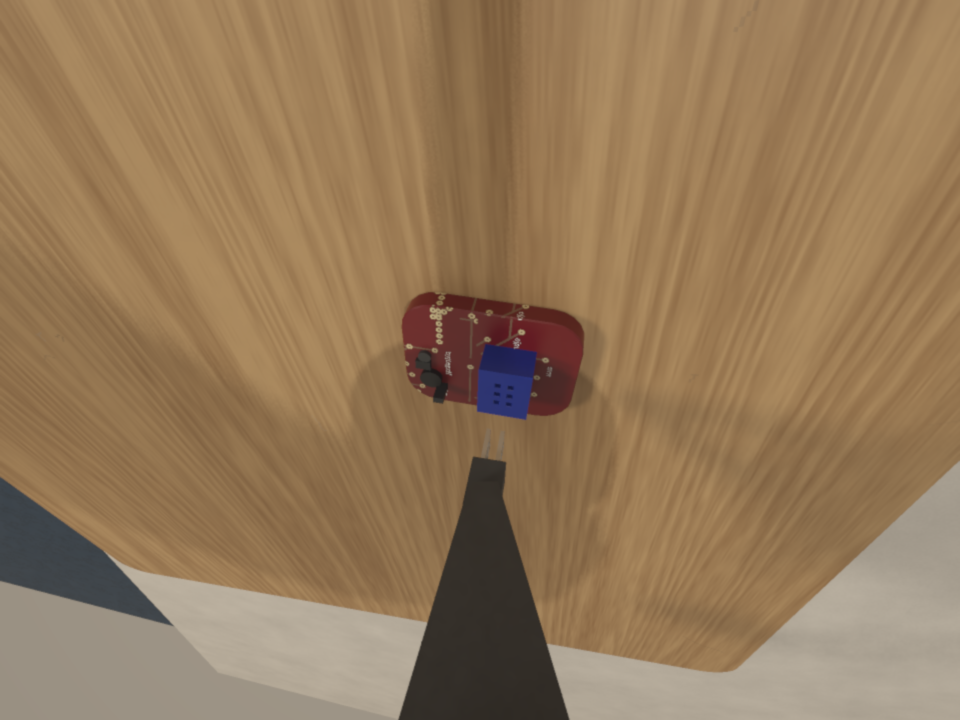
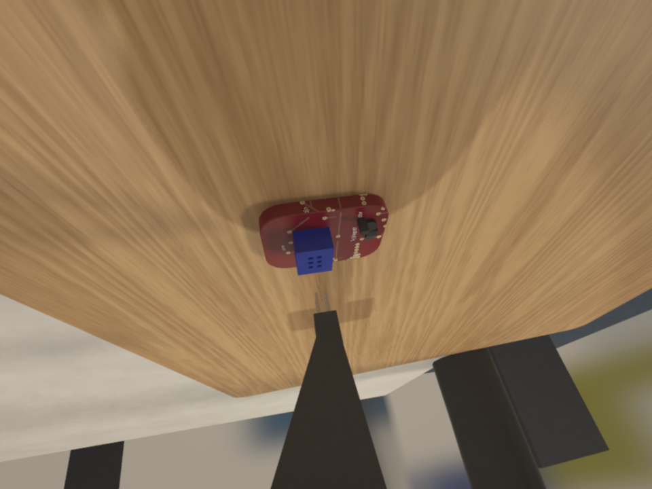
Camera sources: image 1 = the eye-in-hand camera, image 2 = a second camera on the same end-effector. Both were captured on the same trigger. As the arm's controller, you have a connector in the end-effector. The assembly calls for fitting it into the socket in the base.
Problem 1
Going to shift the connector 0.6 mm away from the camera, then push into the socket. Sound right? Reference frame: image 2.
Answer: No. That move goes the wrong way. Swing the connector's back end 6° away from the camera, pivoting on its tip. Move the connector 0.6 mm towards the camera. Then push it straight in.
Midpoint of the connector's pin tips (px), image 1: (495,437)
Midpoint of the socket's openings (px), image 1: (503,395)
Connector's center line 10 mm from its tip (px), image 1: (488,473)
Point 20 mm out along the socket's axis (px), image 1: (490,456)
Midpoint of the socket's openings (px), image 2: (315,262)
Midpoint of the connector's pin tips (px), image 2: (320,297)
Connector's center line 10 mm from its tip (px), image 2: (325,321)
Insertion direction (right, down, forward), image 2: [-0.18, -0.84, 0.51]
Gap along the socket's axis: 14.8 mm
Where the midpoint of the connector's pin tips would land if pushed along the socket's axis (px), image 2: (314,263)
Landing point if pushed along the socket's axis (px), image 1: (504,394)
